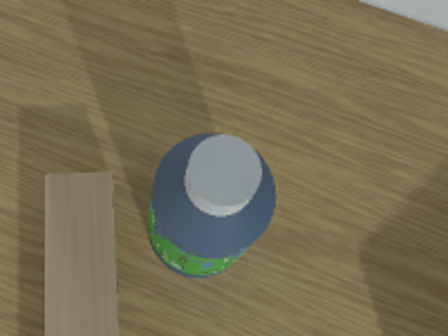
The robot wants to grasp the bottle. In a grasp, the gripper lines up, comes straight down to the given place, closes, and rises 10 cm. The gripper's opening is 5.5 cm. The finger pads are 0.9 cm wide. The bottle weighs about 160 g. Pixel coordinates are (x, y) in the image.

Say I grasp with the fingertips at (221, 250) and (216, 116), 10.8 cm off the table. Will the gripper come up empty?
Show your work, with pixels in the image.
Way in: clear.
The fingers overlap it by 1.8 cm from their tips.
Width at the pads: 2.7 cm
Once gripped, the pads press on it head-on.
Weight: about 160 g
Center of mass: (206, 208), 0.1 cm horizontally from the middle of where it's gripped
The pads can hold that.
Answer: No
